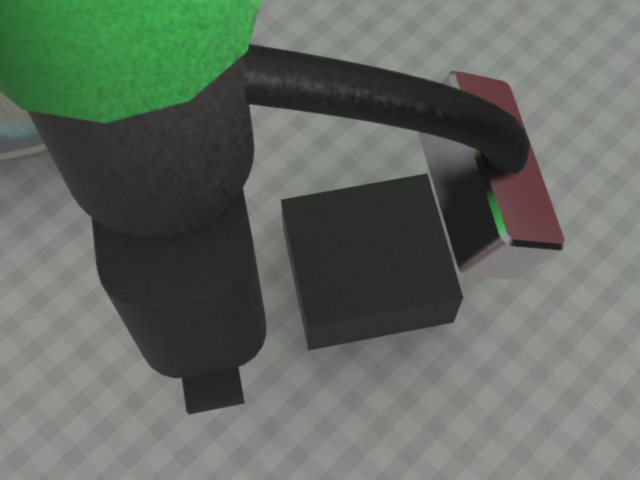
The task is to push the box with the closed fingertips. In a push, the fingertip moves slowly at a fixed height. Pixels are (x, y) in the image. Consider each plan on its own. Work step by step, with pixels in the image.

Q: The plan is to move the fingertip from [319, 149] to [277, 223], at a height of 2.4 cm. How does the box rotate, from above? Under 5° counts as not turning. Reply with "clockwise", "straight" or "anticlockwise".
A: Center of mass: [368, 261]
Looking along the push, its line passes 4.0 cm right of the center of mass.
Pushing on the right turns it counterclockwise.
Answer: anticlockwise

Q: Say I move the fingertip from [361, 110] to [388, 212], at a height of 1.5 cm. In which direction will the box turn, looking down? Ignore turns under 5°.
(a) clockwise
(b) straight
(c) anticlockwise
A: Center of mass: [368, 261]
Looking along the push, its line passes 1.3 cm left of the center of mass.
Pushing on the left turns it clockwise.
Answer: a

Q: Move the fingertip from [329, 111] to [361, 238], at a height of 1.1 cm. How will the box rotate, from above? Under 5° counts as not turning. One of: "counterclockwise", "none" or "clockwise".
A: Center of mass: [368, 261]
The line of the push goes through the center of mass.
That leaves almost no lever to turn it.
Answer: none

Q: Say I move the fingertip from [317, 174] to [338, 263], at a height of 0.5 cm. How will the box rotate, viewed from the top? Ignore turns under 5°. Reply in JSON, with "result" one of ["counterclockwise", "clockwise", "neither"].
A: Center of mass: [368, 261]
Looking along the push, its line passes 1.2 cm right of the center of mass.
Pushing on the right turns it counterclockwise.
Answer: {"result": "counterclockwise"}

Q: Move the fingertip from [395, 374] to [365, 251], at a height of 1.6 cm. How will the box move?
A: Center of mass: [368, 261]
The line of the push goes through the center of mass.
That leaves almost no lever to turn it.
Answer: It slides along with almost no turn.

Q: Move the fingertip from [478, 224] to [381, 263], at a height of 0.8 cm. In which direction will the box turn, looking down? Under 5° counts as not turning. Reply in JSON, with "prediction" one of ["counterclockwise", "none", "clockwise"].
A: Center of mass: [368, 261]
Looking along the push, its line passes 0.1 cm left of the center of mass.
That leaves almost no lever to turn it.
Answer: {"prediction": "none"}
